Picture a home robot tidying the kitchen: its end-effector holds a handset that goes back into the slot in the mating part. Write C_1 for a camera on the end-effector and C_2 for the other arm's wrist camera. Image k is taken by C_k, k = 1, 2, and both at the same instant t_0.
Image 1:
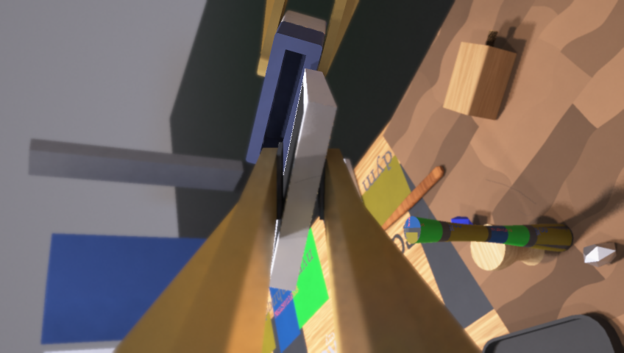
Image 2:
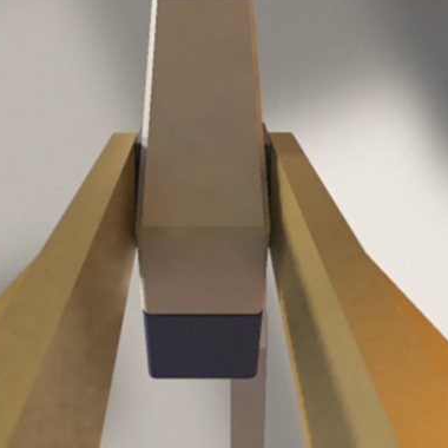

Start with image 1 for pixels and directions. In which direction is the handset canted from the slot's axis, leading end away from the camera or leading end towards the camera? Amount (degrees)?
away, 15°

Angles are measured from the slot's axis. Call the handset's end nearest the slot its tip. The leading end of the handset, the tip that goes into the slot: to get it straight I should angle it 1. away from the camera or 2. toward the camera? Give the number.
2

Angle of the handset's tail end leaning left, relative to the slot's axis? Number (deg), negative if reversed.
-1

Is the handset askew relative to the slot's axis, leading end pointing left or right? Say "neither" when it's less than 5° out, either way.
neither

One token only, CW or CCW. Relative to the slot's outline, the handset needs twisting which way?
CW

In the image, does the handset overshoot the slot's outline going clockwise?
No.

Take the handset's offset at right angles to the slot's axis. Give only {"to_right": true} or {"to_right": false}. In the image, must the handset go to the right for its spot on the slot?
{"to_right": false}

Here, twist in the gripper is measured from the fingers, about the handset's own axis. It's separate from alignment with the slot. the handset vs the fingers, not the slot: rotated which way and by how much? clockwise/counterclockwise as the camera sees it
clockwise, 11°

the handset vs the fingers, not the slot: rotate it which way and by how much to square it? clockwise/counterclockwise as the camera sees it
counterclockwise, 11°

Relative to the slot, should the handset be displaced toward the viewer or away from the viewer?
Toward the viewer

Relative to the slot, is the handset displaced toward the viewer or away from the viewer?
Away from the viewer
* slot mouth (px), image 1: (281, 107)
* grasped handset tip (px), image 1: (301, 128)
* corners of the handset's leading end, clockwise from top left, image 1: (305, 68), (322, 71), (297, 184), (281, 181)
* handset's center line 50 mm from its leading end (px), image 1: (301, 155)
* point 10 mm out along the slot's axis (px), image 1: (278, 116)
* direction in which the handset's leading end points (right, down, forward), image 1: [-0.02, -0.29, 0.96]
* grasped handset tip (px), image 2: (250, 270)
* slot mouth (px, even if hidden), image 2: (202, 246)
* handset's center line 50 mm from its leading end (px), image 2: (248, 421)
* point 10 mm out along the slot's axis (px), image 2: (202, 273)
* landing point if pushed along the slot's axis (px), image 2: (252, 239)
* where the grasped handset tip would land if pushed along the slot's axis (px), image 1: (303, 117)

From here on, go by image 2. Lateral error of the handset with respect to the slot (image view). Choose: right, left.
Right

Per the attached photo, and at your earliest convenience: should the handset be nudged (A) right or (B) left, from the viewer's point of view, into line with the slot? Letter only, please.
B
